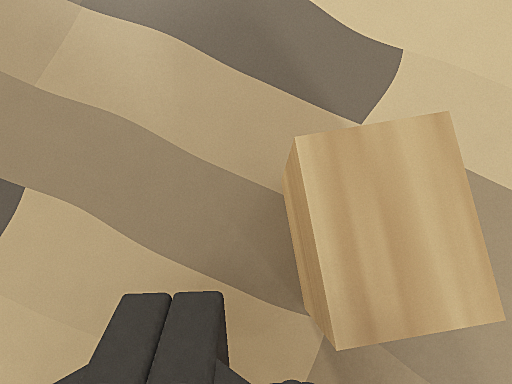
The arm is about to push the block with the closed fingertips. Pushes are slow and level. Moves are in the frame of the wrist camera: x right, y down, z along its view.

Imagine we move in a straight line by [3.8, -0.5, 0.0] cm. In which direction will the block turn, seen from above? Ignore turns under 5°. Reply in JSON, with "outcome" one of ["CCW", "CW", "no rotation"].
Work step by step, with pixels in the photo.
The push goes from [179, 339] to [358, 315].
In the photo, it goes mostly right.
The center of mass is at [361, 230]. Projected to the push's height, it's at [353, 232].
The push's line passes below the center of mass.
Pushing right, below the center of mass, turns it counterclockwise.
Answer: {"outcome": "CCW"}
